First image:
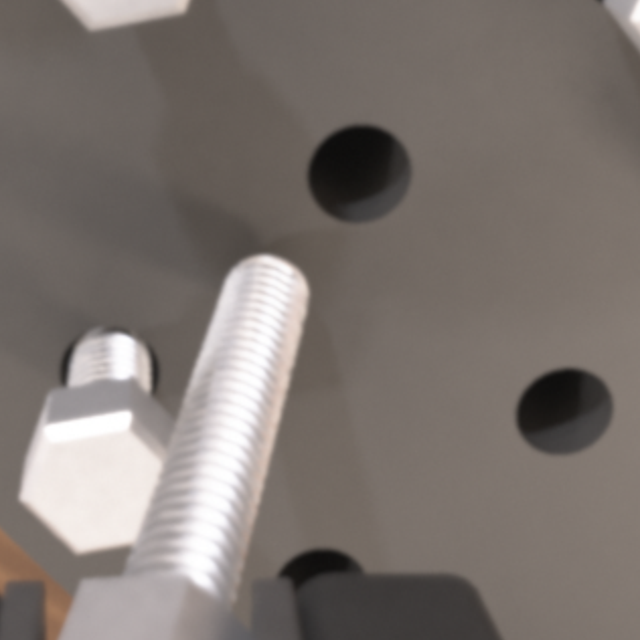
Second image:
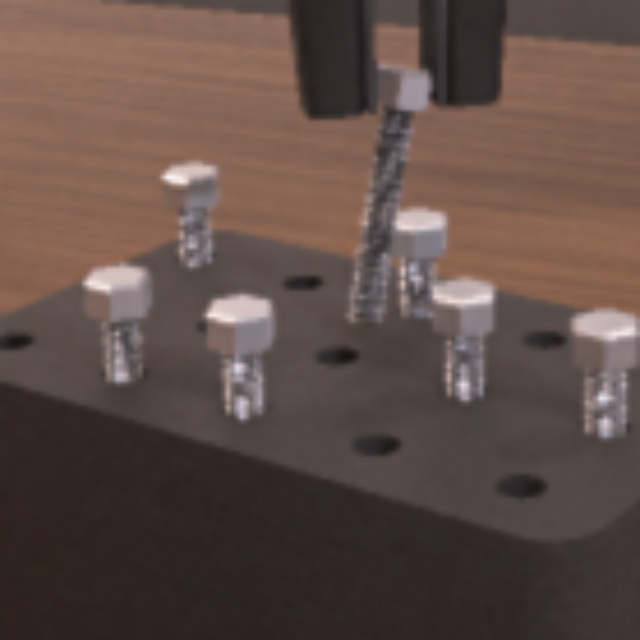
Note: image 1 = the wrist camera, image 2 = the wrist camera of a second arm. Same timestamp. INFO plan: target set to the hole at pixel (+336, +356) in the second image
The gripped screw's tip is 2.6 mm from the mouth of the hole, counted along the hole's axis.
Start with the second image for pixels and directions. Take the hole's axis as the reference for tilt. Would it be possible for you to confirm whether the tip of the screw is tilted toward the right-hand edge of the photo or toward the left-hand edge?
It is tilted toward the left-hand edge.
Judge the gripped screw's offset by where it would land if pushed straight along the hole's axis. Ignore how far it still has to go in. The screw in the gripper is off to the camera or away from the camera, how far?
Away from the camera, 9 mm.
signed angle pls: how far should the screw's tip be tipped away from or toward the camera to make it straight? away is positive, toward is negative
+9°
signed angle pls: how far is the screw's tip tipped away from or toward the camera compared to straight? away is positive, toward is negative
-9°
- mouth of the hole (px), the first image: [359, 174]
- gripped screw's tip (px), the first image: [267, 290]
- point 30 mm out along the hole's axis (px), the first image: [441, 354]
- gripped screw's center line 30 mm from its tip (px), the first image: [185, 566]
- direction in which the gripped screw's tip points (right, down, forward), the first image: [0.20, -0.43, 0.88]
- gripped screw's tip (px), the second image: [364, 320]
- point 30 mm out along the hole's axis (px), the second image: [329, 181]
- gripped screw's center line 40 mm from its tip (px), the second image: [401, 83]
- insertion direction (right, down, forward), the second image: [0.03, 0.94, 0.33]
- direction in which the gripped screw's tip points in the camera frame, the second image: [-0.15, 0.97, 0.16]
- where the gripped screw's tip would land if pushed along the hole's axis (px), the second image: [364, 334]
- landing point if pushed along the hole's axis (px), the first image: [264, 276]
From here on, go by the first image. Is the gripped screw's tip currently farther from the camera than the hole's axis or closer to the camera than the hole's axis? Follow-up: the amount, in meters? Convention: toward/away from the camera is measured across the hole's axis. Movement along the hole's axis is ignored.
farther, 0.005 m
